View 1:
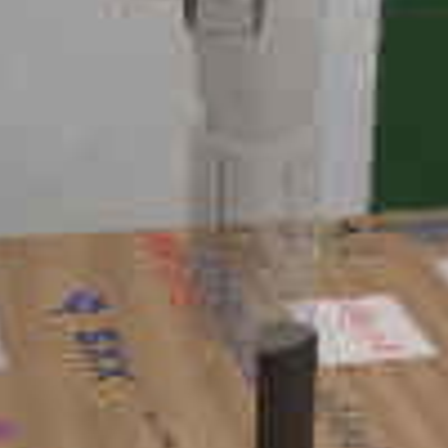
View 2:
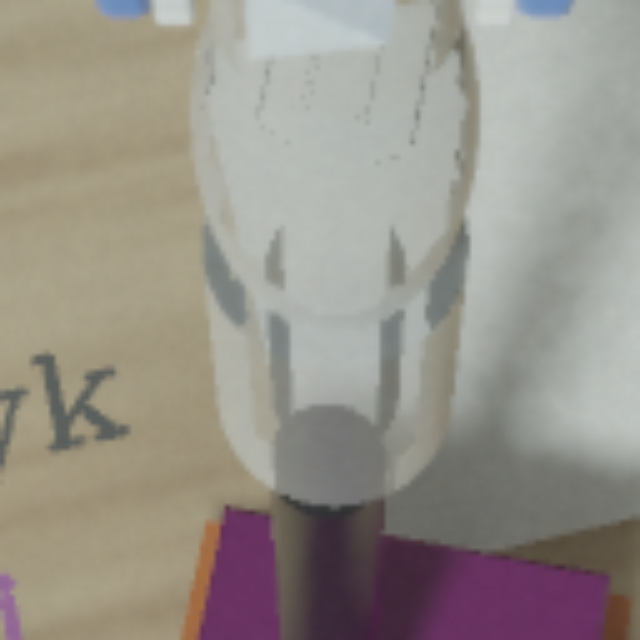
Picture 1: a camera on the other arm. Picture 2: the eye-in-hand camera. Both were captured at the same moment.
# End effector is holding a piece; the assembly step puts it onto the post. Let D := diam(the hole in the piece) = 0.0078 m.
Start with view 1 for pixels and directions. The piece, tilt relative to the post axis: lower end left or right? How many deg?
0°

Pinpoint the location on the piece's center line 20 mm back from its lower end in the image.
(255, 160)

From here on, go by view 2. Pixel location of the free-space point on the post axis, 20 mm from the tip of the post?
(327, 340)

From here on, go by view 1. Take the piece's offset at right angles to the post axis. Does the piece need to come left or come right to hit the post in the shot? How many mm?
Right, 4.1 mm

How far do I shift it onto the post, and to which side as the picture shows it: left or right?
4.1 mm to the right

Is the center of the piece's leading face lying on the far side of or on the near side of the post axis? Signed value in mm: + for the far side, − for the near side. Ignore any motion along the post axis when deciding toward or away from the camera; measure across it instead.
0.4

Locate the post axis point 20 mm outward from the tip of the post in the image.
(292, 166)

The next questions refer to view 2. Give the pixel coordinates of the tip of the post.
(327, 460)

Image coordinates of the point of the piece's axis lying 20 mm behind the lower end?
(335, 266)

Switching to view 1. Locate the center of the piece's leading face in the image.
(252, 327)

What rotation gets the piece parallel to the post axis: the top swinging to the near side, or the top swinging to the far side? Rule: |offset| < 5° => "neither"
neither

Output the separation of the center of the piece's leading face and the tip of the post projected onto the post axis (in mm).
0.4

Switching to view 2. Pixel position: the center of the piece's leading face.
(335, 393)

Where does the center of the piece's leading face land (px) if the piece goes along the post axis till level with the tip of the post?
(335, 396)

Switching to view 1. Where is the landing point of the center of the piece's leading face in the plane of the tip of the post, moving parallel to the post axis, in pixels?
(252, 331)

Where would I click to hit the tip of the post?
(287, 333)

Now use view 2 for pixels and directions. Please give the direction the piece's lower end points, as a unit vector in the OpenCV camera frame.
[0.00, 0.50, 0.87]
